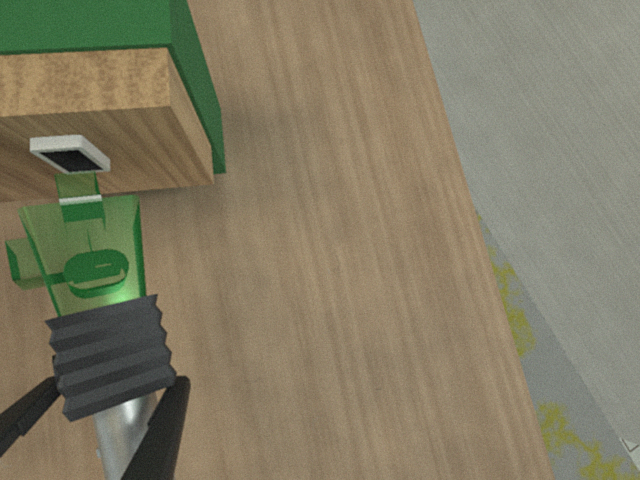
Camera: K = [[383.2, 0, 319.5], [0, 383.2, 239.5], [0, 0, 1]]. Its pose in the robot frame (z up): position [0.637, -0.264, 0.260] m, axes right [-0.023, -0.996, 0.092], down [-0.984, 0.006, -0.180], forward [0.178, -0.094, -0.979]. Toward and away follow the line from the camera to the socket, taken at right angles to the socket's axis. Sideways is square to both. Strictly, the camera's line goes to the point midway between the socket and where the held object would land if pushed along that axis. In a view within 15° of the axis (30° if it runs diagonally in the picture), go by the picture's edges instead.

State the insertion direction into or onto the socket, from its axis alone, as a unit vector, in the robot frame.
[0.99, 0.10, 0.00]

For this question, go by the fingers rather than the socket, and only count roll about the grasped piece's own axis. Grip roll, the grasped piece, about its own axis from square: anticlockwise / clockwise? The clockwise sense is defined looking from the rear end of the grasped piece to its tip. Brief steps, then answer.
Across its tip, its midline runs from (57, 184) to (94, 180)
Square in the fingers, that would run from (60, 186) to (91, 177)
So it's rolled about 30° clockwise
So: clockwise

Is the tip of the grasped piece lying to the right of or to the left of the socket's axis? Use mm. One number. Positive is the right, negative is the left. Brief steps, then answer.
Tip at (76, 182), socket at (73, 161)
Gap along the axis ≈ 8.0 mm
Pushed straight in, it lands at (76, 160)
Its miss has a component of 2.6 px to the right
Scale that way ≈ 3.45 px/mm
Offset = 2.6 / 3.45 = 0.8 mm
So: +0.8

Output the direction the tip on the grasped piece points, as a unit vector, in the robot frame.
[0.96, 0.27, 0.00]

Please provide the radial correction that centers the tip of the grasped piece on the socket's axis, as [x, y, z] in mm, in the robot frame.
[-0.1, 1.3, -1.0]

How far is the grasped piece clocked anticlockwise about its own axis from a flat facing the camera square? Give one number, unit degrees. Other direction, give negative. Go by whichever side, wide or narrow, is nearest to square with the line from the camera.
-2

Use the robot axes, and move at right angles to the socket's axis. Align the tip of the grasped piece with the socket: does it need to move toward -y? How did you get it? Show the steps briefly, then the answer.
Move to the right ≈ -0.8 mm, along [0.09, -0.89, -0.45]
Move further from the camera ≈ 1.5 mm, along [-0.04, 0.44, -0.89]
y: -0.8 × -0.89 + 1.5 × 0.44 = 1.4 mm
So: no

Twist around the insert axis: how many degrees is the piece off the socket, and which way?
24°, clockwise

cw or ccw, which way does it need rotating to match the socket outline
ccw

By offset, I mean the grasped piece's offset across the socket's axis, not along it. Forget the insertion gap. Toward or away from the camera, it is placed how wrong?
Too much toward the camera

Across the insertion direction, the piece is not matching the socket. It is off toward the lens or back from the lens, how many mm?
Toward the lens, 1.5 mm.

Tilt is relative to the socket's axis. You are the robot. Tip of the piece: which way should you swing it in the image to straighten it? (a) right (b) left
a

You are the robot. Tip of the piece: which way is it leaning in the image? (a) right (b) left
b

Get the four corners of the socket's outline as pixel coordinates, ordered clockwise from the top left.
(38, 152), (78, 149), (104, 169), (69, 172)

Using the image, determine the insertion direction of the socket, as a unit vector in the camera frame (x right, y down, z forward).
[-0.12, -0.98, 0.17]

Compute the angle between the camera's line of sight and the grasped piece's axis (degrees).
67°

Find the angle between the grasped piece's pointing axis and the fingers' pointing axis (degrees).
63°

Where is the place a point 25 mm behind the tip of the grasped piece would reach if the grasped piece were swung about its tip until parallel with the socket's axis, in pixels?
(77, 254)
